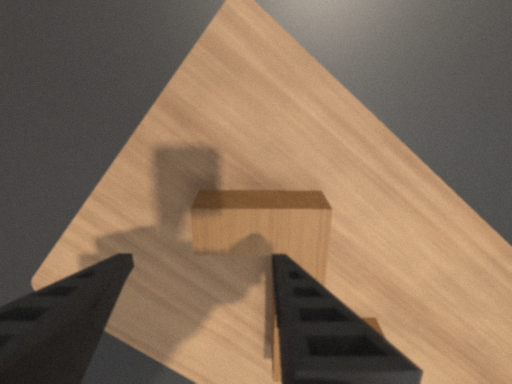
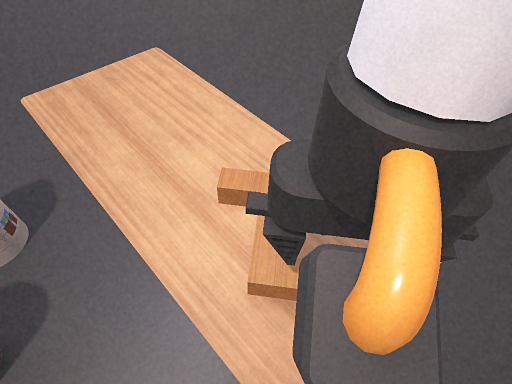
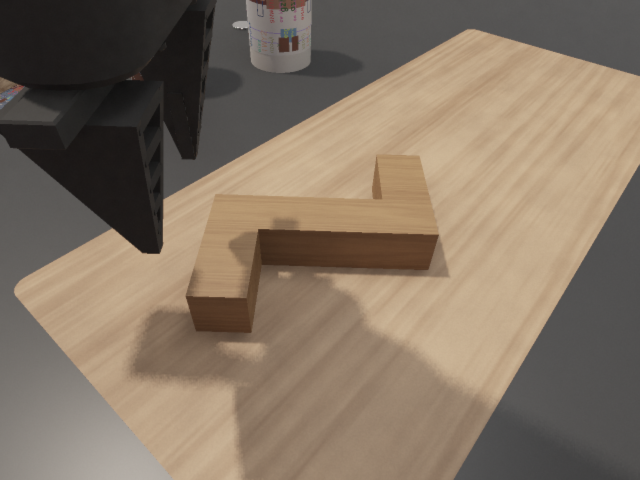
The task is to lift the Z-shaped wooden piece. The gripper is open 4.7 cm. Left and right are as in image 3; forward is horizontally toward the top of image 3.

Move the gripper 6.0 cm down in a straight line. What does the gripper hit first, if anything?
The Z-shaped wooden piece
